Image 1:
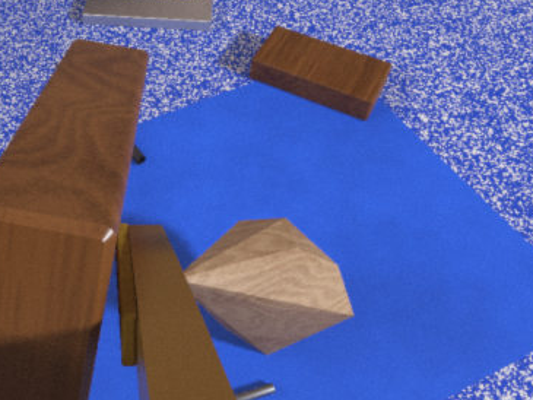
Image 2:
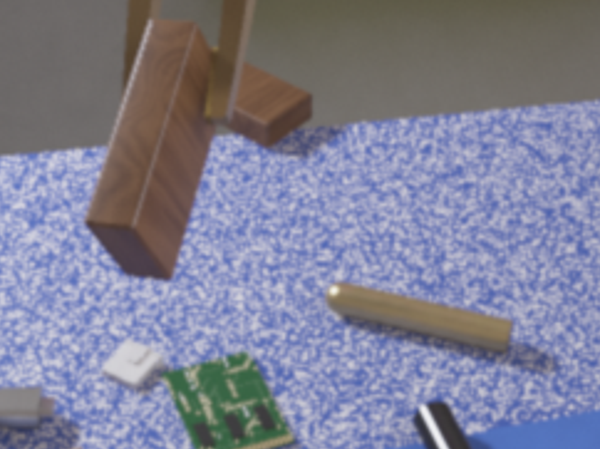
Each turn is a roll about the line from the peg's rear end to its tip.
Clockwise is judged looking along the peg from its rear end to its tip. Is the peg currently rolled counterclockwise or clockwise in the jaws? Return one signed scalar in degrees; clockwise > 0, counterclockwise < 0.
8.5
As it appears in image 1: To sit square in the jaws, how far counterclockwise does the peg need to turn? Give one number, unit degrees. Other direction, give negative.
8.5
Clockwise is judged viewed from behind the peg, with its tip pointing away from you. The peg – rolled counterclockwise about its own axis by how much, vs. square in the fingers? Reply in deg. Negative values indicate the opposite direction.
-8.5
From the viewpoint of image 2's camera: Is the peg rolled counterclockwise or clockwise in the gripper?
counterclockwise
